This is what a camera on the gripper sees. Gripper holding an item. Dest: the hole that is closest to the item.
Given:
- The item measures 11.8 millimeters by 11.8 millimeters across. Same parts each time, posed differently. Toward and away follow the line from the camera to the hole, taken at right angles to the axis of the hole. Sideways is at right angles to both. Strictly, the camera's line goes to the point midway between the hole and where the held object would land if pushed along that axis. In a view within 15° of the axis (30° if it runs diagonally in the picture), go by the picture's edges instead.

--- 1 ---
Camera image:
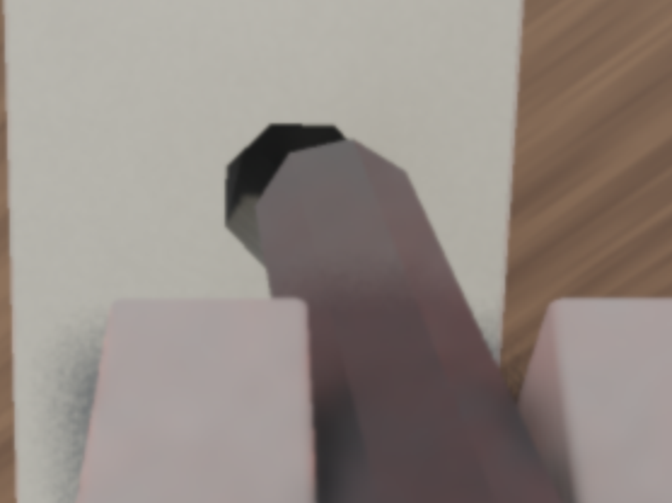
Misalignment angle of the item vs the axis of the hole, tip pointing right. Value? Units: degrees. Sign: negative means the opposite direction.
-5
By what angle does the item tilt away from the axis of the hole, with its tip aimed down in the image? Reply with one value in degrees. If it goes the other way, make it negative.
-3
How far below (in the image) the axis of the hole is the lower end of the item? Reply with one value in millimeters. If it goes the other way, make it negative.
-0.1
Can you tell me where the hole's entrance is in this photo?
(300, 198)
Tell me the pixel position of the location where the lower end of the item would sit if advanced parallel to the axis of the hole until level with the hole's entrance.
(336, 197)

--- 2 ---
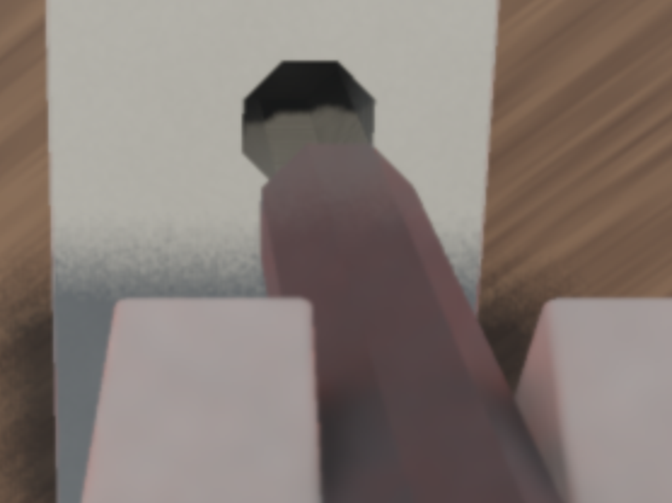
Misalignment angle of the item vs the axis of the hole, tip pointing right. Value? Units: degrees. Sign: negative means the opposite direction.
0
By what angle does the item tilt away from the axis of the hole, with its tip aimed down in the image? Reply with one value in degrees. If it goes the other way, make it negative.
0
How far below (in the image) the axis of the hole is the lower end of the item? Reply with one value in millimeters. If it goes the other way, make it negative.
0.0
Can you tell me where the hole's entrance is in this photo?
(308, 126)
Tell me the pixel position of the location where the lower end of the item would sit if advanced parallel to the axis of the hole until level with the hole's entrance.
(308, 126)

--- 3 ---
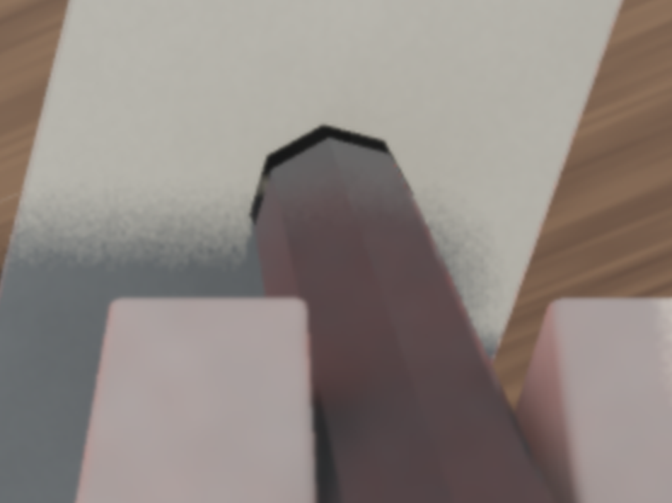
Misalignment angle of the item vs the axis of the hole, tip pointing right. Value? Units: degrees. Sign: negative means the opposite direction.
0
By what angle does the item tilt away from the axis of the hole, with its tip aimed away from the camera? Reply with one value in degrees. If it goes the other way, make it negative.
0
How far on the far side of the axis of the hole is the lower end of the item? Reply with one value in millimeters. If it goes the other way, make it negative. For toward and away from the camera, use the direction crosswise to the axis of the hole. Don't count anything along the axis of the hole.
-0.1
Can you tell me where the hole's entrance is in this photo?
(331, 204)
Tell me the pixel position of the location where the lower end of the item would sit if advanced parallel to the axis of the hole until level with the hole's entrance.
(331, 203)

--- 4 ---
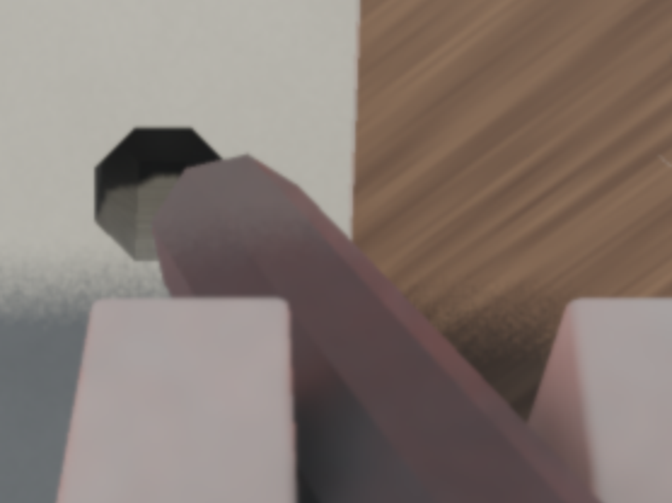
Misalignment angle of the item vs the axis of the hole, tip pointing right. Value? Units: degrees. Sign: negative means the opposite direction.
-9
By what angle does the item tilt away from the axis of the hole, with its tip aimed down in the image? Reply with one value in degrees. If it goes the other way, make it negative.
0
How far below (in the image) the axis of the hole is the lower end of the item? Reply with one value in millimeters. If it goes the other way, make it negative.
-2.6
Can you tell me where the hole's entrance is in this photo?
(163, 194)
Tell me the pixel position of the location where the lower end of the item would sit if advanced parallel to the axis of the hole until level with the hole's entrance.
(222, 166)

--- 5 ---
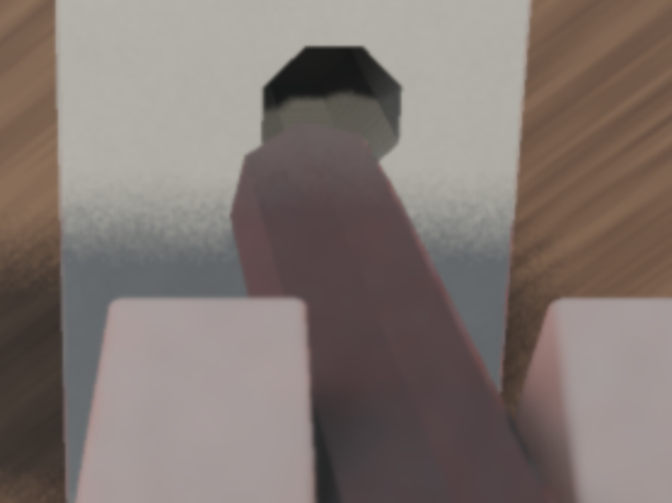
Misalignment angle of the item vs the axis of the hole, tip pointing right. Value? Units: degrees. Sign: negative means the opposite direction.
-1
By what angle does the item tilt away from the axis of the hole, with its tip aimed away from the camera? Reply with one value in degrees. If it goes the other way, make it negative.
-1
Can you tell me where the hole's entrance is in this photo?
(331, 115)
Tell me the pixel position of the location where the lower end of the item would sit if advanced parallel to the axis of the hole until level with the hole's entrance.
(288, 129)

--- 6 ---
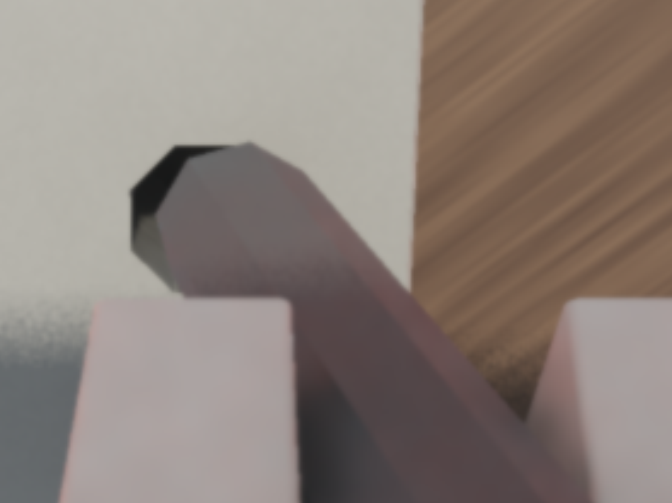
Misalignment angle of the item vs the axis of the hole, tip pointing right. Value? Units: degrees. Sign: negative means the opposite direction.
-9
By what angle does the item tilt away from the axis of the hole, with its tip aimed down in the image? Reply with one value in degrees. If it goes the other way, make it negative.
-3
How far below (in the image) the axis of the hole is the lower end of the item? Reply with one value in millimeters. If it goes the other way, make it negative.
-1.5
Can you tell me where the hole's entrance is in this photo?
(205, 220)
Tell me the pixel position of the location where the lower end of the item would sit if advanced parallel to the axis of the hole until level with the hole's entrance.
(233, 201)

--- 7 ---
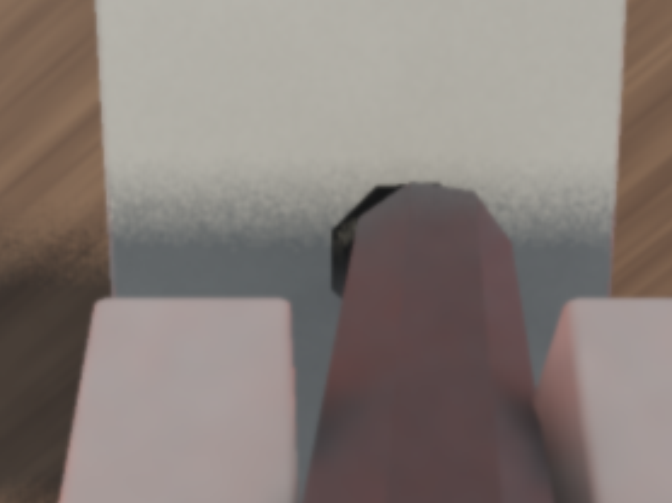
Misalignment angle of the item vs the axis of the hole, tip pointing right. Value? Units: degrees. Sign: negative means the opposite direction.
7
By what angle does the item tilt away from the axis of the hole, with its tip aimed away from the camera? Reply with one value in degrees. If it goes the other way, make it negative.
9
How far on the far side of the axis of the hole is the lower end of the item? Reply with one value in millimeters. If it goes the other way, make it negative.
-1.0
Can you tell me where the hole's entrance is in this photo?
(406, 256)
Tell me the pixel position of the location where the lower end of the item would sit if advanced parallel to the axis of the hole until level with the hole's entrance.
(417, 238)

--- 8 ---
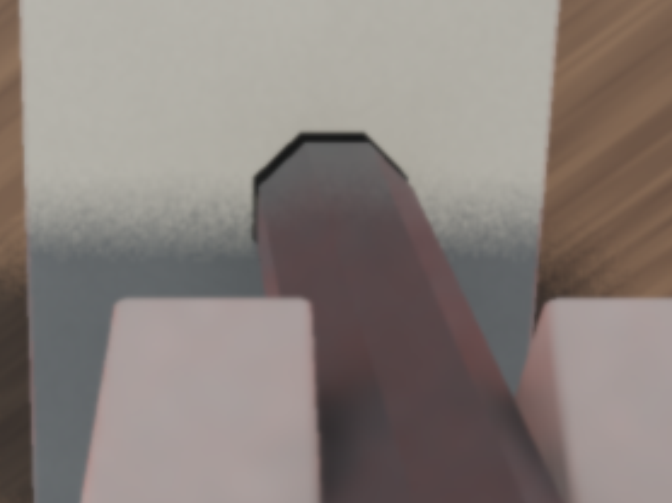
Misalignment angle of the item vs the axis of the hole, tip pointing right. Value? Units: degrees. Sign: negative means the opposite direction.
0
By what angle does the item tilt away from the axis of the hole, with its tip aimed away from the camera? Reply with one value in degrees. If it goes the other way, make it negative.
0
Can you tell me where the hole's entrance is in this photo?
(329, 208)
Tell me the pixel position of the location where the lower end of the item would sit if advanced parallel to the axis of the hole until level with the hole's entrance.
(331, 208)
